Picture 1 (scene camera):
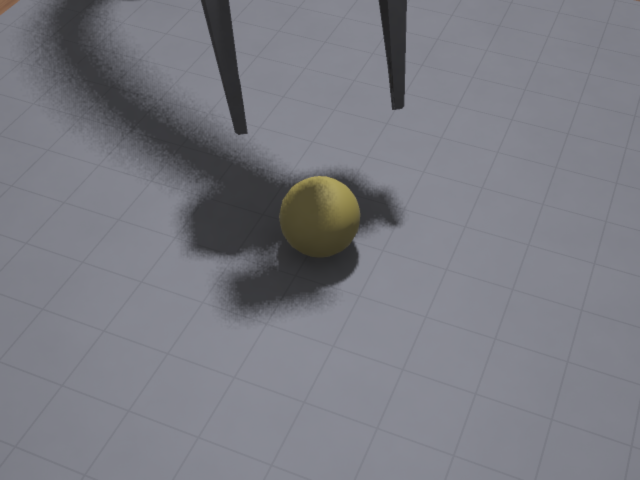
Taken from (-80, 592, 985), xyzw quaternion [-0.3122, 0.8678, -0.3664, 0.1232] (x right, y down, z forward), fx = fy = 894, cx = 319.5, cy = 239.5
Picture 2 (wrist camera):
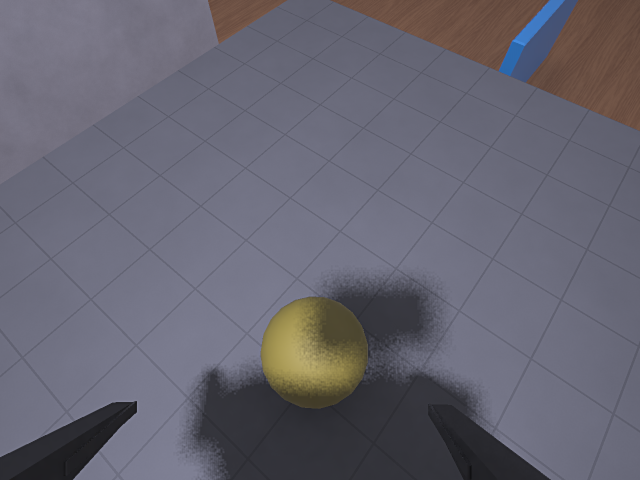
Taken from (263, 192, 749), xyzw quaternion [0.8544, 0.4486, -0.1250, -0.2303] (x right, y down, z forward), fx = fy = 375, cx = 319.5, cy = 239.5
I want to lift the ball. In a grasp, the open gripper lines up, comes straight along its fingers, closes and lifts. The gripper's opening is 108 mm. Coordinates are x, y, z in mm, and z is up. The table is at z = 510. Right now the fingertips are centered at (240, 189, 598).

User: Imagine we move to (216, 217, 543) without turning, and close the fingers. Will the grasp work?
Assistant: Yes
